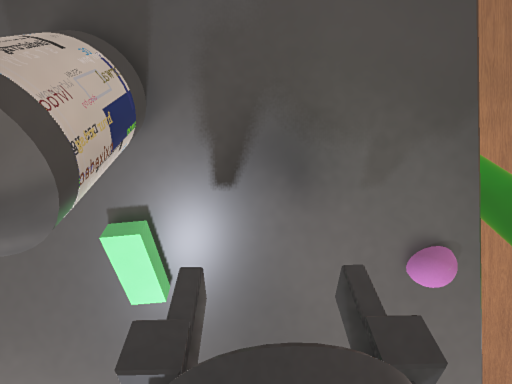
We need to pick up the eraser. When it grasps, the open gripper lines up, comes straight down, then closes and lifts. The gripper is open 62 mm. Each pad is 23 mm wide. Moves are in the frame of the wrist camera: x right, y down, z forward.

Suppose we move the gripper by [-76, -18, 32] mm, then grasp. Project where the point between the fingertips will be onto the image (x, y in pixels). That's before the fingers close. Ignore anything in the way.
[135, 234]

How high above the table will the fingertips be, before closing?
3 mm

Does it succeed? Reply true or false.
true

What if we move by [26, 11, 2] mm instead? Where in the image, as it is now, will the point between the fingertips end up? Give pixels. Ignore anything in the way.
[325, 305]

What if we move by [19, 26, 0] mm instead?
[311, 338]

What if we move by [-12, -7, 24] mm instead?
[248, 256]

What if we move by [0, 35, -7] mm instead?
[272, 365]

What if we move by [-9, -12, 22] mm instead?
[253, 247]

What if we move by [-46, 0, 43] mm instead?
[192, 261]

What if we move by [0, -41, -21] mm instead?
[274, 196]
